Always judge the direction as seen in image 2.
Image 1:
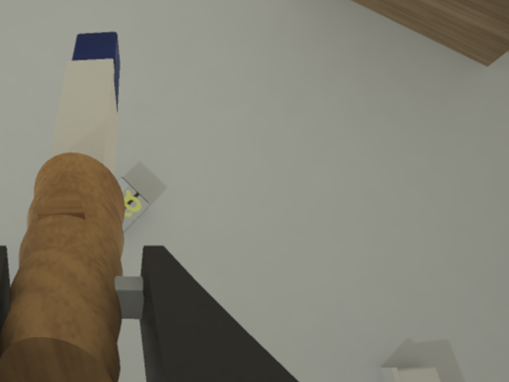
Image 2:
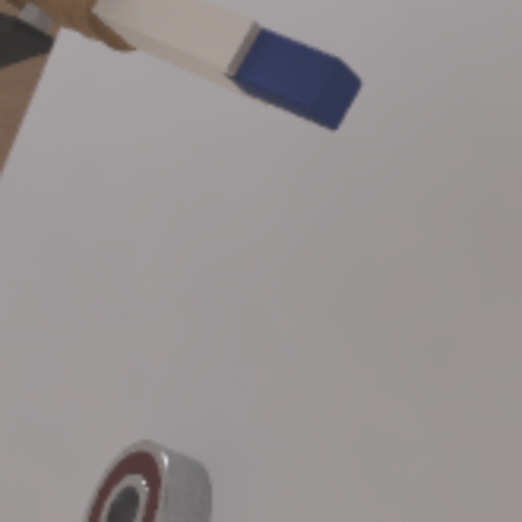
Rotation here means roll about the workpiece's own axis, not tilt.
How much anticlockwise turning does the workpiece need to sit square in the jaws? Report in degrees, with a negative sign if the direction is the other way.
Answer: 7
